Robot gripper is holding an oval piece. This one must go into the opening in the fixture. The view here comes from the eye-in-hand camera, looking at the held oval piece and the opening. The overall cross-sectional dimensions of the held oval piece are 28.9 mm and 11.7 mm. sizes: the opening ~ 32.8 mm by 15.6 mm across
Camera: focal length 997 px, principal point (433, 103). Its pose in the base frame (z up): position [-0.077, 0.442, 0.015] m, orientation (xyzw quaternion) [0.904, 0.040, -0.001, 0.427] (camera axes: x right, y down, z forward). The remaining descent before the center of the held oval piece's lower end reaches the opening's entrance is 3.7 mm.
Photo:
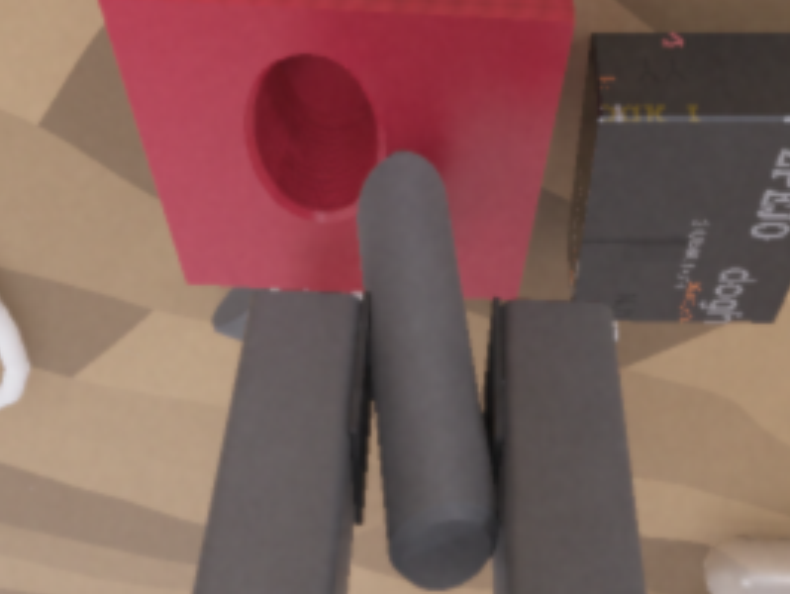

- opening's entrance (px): (315, 147)
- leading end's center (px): (401, 211)
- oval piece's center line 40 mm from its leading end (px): (442, 533)
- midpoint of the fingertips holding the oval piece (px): (429, 346)
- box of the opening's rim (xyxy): [252, 60, 377, 217]
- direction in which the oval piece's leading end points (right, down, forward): [-0.13, -0.77, 0.62]
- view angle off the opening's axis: 54°
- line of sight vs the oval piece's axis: 57°
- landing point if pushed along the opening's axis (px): (403, 187)
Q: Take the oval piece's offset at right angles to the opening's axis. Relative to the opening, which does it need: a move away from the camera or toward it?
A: toward
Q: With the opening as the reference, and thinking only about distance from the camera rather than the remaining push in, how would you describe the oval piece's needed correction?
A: Closer to the camera
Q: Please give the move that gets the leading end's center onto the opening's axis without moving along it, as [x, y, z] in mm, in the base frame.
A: [-11.4, 7.5, 0.0]
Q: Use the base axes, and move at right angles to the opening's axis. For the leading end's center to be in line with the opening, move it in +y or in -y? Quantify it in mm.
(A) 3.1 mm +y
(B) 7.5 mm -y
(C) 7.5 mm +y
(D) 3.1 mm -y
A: C
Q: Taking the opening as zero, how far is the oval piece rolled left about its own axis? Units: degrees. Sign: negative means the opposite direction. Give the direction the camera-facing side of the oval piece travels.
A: 1
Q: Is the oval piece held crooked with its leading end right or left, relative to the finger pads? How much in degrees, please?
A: left, 9°
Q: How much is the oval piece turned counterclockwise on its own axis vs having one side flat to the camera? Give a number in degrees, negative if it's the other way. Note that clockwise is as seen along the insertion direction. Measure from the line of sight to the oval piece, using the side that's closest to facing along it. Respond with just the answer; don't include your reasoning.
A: -4
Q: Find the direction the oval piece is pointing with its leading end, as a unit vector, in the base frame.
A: [-0.16, 0.00, -0.99]
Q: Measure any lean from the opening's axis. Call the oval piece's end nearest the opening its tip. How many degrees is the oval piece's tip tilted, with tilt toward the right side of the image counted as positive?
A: -9°
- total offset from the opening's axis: 13.6 mm
